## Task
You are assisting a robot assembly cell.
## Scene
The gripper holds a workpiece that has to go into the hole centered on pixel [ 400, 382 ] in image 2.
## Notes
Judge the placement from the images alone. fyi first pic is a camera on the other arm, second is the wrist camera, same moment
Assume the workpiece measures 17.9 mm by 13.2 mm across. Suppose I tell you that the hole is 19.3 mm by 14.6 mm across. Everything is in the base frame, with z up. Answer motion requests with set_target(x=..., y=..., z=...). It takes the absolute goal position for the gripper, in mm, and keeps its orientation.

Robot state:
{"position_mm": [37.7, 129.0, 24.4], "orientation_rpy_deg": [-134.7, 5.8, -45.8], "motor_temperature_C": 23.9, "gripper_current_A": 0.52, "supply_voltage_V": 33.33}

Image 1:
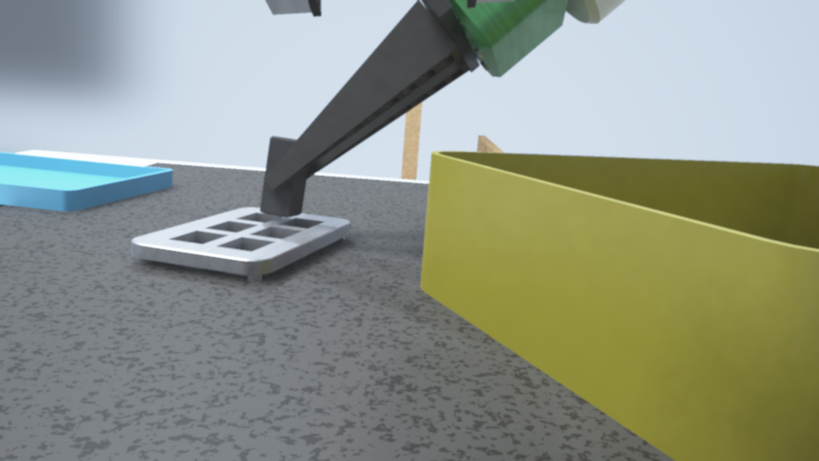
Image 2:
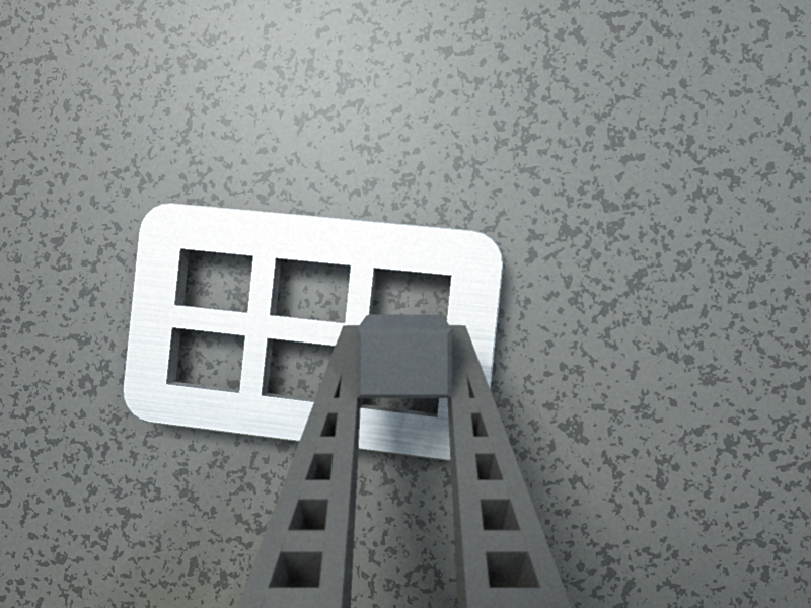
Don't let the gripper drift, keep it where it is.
set_target(x=37.7, y=129.0, z=24.4)
